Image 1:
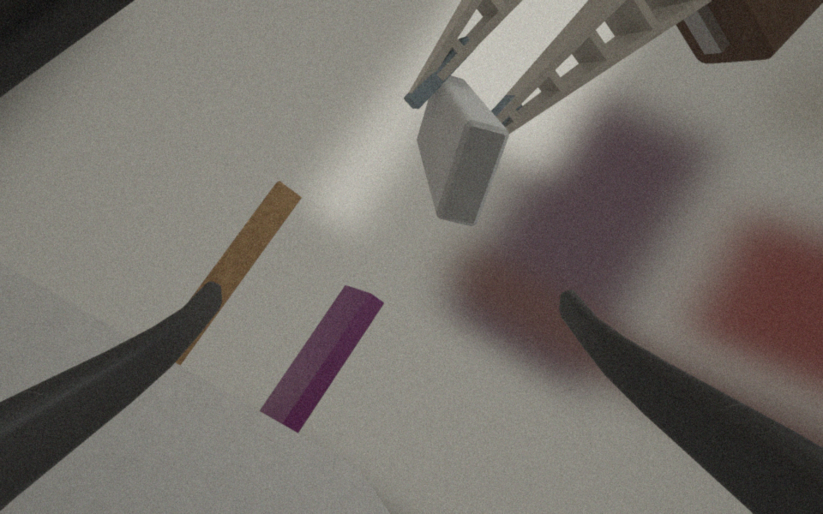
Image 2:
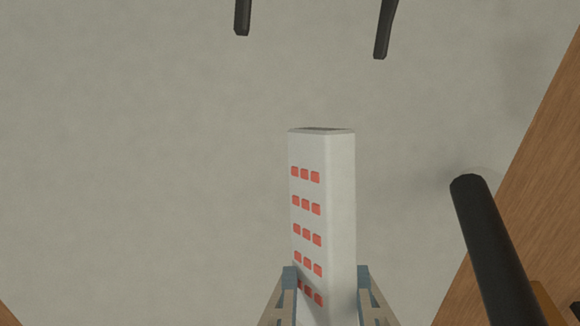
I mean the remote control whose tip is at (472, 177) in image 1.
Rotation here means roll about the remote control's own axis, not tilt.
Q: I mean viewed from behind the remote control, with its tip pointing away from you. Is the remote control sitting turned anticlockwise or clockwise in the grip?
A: clockwise
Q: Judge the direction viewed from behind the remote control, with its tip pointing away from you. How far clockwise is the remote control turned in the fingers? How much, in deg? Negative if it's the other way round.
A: 32
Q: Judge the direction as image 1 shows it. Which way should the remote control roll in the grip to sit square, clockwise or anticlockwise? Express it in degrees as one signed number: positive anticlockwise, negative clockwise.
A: -32
